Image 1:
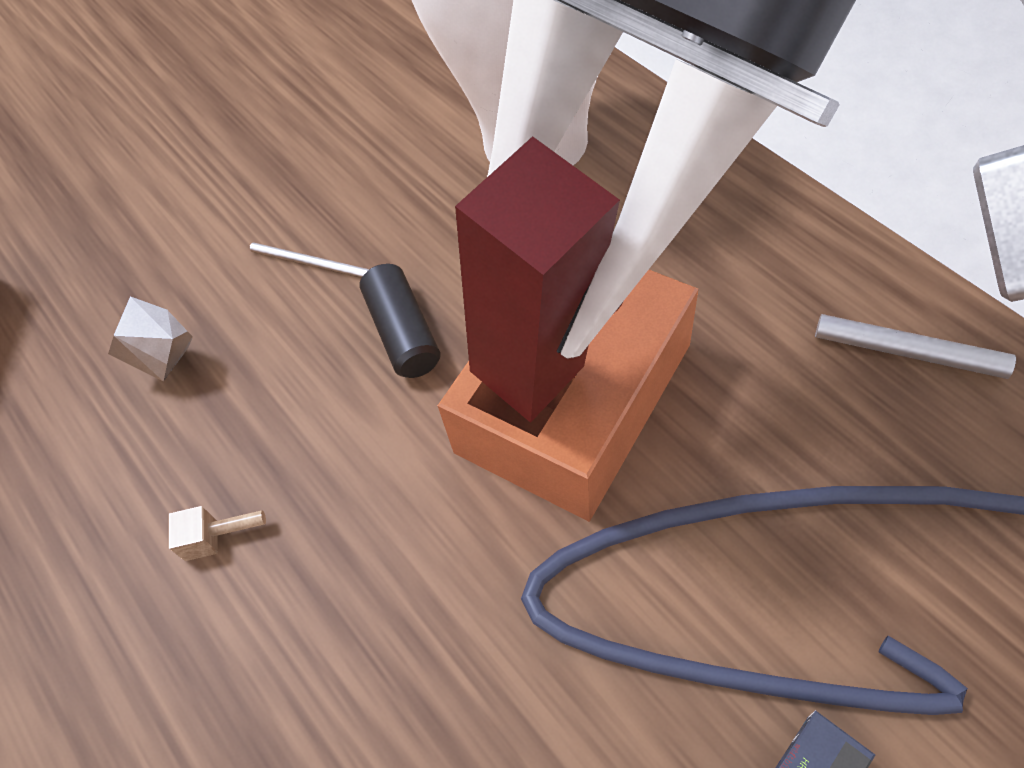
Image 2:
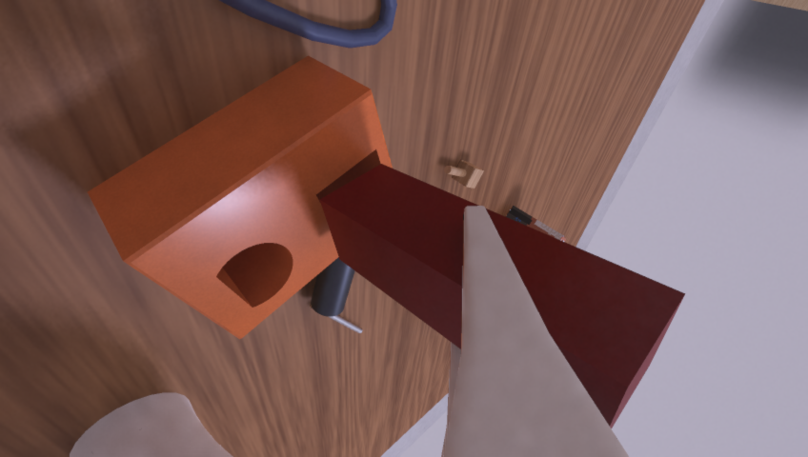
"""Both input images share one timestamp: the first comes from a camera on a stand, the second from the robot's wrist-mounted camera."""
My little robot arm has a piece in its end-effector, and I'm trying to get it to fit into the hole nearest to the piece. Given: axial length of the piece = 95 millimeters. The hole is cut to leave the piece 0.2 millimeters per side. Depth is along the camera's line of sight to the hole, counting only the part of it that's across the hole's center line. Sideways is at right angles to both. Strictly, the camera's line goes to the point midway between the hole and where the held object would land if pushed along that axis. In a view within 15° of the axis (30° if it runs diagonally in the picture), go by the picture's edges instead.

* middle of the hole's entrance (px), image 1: (522, 388)
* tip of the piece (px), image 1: (527, 369)
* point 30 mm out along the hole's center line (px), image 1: (514, 339)
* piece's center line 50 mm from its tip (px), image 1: (531, 296)
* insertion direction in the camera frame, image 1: [0.09, 0.51, 0.85]
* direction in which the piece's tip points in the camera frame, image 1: [-0.01, 0.39, 0.92]
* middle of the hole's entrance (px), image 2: (357, 196)
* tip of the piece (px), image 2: (360, 212)
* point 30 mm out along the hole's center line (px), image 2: (412, 239)
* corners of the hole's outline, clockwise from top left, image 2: (315, 194), (376, 148), (391, 198), (340, 239)
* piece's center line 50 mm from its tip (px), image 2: (469, 275)
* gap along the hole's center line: 6.7 mm
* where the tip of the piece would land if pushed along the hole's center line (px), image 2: (349, 203)
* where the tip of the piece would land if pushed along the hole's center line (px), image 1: (528, 379)

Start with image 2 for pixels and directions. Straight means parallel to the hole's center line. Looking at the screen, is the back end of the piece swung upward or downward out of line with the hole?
upward

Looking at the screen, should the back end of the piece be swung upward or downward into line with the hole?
downward

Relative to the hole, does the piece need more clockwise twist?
No.

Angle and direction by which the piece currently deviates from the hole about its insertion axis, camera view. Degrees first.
11.7° clockwise

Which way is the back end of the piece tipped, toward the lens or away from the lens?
Toward the lens

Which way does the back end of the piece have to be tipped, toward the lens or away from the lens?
Away from the lens

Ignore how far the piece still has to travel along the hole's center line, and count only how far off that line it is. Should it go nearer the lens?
No

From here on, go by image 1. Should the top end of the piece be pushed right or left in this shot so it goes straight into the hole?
Left.

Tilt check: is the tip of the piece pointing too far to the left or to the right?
left
